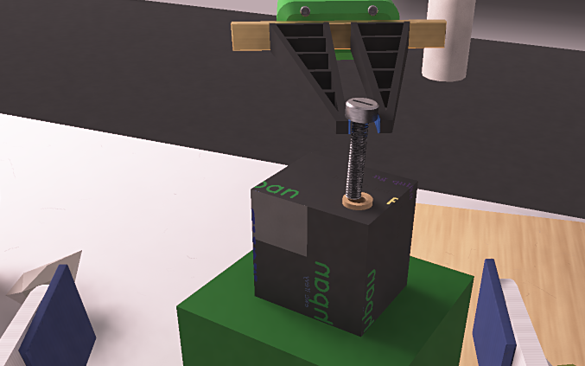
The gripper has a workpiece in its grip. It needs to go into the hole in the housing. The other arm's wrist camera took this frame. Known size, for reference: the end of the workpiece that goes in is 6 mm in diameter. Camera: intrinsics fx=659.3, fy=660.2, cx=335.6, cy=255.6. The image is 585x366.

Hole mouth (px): (357, 198)
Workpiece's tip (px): (353, 196)
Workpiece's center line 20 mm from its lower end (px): (358, 146)
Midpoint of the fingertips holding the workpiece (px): (364, 127)
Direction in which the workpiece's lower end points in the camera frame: [-0.08, 0.85, 0.53]
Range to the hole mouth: 24.6 cm
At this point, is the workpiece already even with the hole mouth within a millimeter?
Yes
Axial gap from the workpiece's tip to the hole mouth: 0.3 mm
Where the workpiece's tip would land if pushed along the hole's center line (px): (353, 197)
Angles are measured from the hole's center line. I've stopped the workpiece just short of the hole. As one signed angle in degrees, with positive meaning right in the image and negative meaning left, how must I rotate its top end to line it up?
-2°
